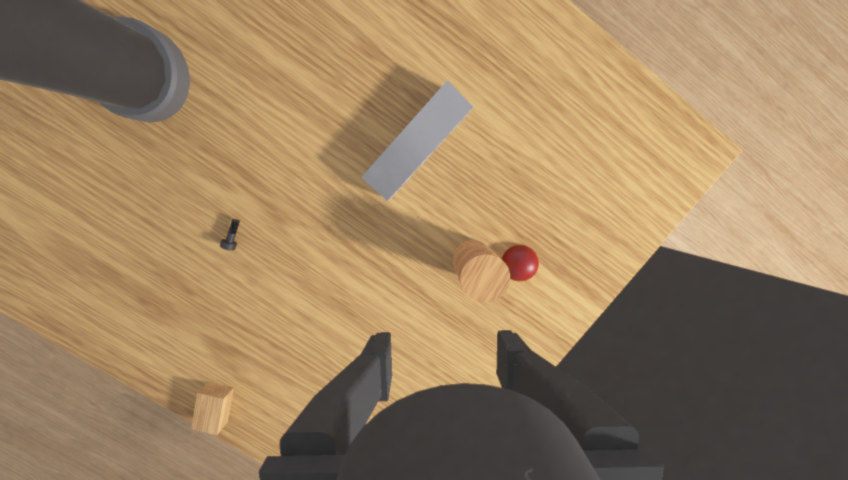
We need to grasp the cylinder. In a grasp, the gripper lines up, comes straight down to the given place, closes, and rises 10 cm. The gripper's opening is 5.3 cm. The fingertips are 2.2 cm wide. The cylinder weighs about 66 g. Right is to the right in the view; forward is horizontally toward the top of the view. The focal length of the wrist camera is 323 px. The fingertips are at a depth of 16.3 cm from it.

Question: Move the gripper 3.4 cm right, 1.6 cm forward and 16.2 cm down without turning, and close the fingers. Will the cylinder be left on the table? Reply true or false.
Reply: true

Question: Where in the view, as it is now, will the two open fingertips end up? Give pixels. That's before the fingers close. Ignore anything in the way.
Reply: (440, 253) and (494, 252)
